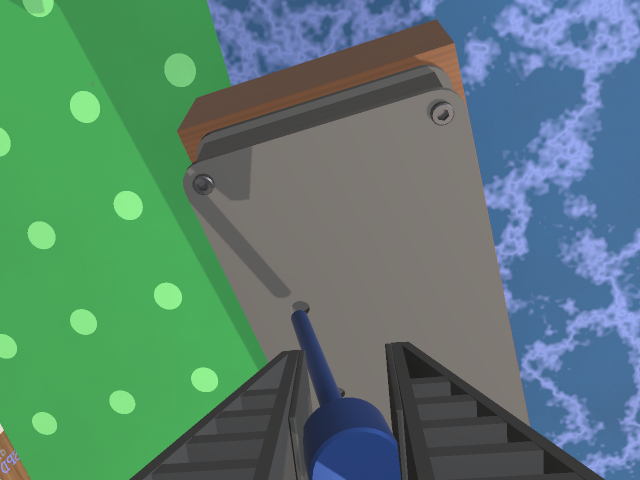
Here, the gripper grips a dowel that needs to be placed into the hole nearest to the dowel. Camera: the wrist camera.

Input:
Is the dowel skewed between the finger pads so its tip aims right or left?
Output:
Left

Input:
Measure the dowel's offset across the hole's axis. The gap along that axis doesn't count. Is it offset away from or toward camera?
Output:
Toward

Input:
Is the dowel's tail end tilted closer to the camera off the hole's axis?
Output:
Yes

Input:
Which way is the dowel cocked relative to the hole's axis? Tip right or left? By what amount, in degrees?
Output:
Left, 9°

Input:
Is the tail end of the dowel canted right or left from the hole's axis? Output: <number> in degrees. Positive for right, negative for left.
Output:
9
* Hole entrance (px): (300, 308)
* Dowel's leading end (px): (299, 318)
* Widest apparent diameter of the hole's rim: 18 px
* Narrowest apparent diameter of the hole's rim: 14 px
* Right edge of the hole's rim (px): (309, 309)
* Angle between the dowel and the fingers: 12°
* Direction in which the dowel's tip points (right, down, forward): [-0.15, -0.22, 0.96]
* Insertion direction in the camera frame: [0.02, -0.53, 0.85]
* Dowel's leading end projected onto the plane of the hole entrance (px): (300, 301)
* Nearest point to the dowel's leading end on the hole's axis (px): (299, 325)
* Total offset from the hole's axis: 2.4 mm
